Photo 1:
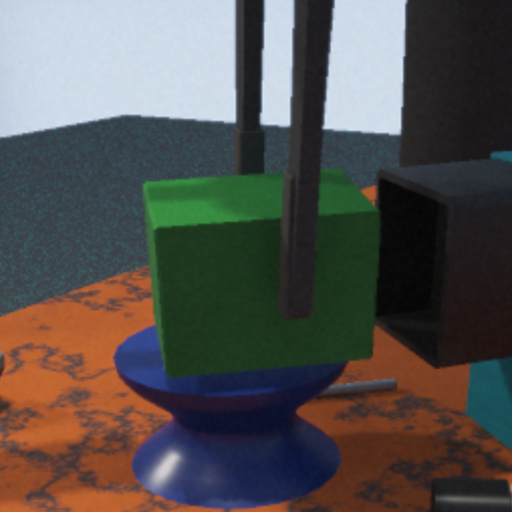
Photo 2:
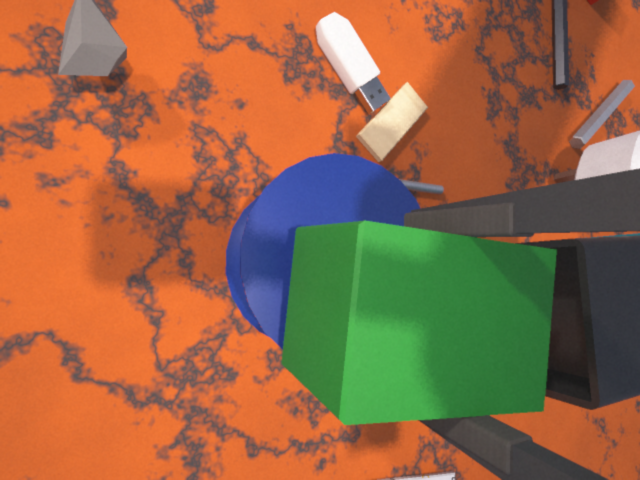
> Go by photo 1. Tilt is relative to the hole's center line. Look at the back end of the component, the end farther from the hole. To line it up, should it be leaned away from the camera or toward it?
Toward it
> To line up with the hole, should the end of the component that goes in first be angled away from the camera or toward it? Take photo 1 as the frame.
away
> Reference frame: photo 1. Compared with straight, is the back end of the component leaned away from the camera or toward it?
Away from the camera
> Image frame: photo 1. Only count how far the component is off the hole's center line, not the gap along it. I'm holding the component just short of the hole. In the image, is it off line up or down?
up
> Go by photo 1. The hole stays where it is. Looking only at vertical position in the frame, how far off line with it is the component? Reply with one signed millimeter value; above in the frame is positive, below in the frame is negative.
+3 mm
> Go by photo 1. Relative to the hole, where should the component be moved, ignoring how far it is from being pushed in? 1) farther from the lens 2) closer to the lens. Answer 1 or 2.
2
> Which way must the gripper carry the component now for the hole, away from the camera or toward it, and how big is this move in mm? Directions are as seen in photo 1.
Toward the camera, 1 mm.
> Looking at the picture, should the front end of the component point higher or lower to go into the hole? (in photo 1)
higher
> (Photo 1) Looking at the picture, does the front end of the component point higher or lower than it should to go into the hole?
lower
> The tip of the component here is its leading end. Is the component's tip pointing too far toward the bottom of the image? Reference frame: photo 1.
Yes
